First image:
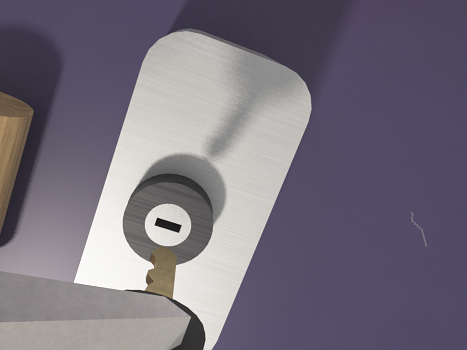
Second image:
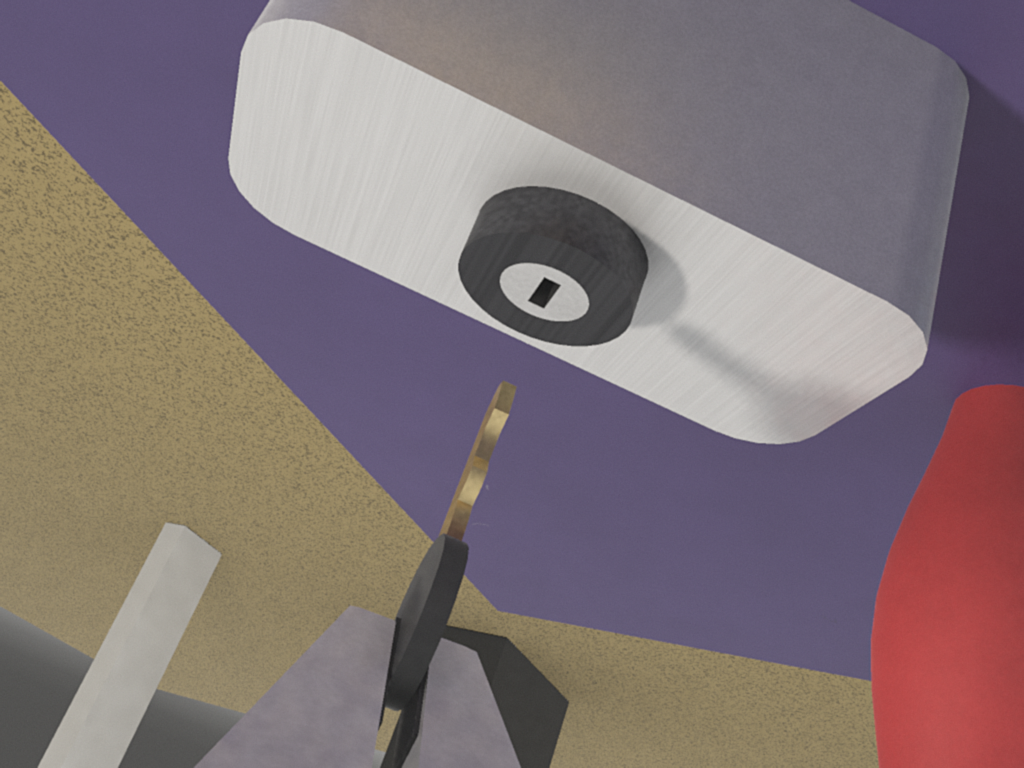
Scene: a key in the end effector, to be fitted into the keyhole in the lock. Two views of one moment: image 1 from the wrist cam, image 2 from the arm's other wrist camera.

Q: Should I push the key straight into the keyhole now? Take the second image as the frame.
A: Yes. It's lined up and straight, so slide it straight in.
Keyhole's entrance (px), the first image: x=168, y=225
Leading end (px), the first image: x=163, y=250
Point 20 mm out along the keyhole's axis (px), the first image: x=162, y=259
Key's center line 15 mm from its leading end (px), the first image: x=158, y=281
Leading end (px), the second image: x=507, y=386
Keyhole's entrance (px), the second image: x=544, y=292
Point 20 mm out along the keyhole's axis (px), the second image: x=496, y=418
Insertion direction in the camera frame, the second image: [0.31, -0.83, 0.47]
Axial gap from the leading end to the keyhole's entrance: 1.53 cm
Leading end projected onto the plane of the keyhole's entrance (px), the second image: x=543, y=292
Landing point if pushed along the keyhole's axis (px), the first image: x=167, y=225
